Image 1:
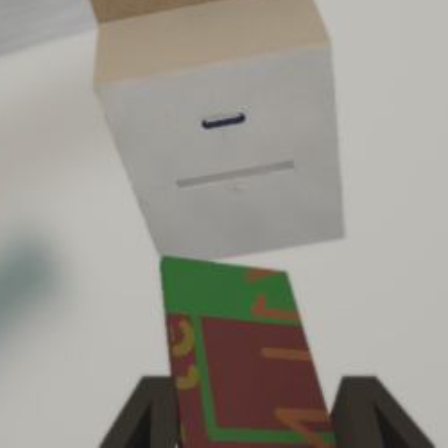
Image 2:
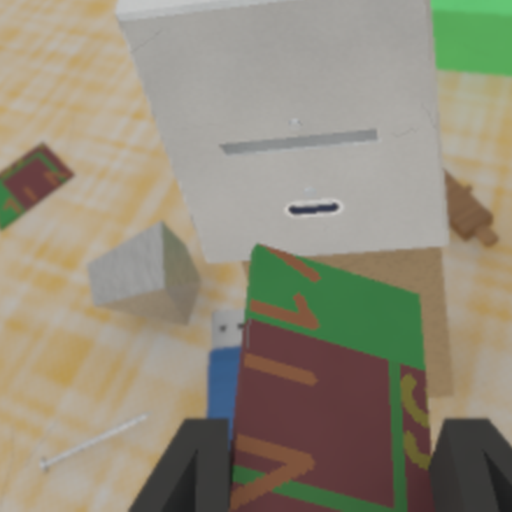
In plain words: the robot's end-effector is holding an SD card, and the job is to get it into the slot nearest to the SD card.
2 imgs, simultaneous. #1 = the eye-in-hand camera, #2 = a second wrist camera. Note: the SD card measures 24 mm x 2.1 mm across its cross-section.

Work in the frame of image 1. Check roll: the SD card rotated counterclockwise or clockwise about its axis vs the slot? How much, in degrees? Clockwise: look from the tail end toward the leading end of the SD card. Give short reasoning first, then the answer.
Across its leading end, its midline runs from (160, 258) to (284, 273)
Matched to the slot, that would run from (158, 281) to (290, 251)
So it's rolled about 32° clockwise
Answer: Clockwise, 32 deg

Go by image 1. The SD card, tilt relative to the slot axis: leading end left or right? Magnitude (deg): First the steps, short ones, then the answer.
Leading end at (224, 266)
20 mm back along its center line: (248, 384)
If it were straight, that would be at (239, 387)
The difference has a component of 8.8 px right
At about 6.65 px/mm, that's 8.8 / 6.65 = 1.3 mm
Its tail end leans asin(1.3 / 20) = 4° that way, so its leading end points left
Answer: Left, 4 deg

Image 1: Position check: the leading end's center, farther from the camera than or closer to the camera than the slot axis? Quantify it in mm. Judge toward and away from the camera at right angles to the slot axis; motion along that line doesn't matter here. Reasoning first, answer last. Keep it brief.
Image 1: leading end at (224, 266), slot at (235, 175)
Image 2: leading end at (336, 271), slot at (299, 143)
Let g be the gap along the axis, d the offset away from image 1's camera, and s the offset to the right in image 1
s ≈ -4.6 mm
In image 1 it looks 15.1 mm out along the axis: 0.77 g + 0.64 d + 0.01 s = 15.1
In image 2 it looks 16.9 mm out along the axis: 0.75 g - 0.66 d + 0.05 s = 16.9
Solving: g = 21.2 mm, d = -1.9 mm
Answer: Closer, 1.9 mm

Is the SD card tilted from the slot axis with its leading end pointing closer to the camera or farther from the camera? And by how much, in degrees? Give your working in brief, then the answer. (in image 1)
If it were straight, the SD card would be seen about 58° from end-on
It's seen about 56° from end-on
Its tail end leans 58 - 56 = 2° closer to the camera, so its leading end points farther from the camera
Answer: Farther, 2 deg
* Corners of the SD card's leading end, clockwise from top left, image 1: (162, 254), (286, 270), (282, 277), (158, 262)
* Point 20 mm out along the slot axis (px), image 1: (249, 262)
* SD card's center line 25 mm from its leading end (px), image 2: (333, 478)
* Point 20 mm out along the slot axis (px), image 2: (301, 256)
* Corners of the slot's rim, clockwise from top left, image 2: (221, 145), (376, 130), (378, 141), (224, 156)
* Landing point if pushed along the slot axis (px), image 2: (328, 149)
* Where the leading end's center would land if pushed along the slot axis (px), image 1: (212, 172)
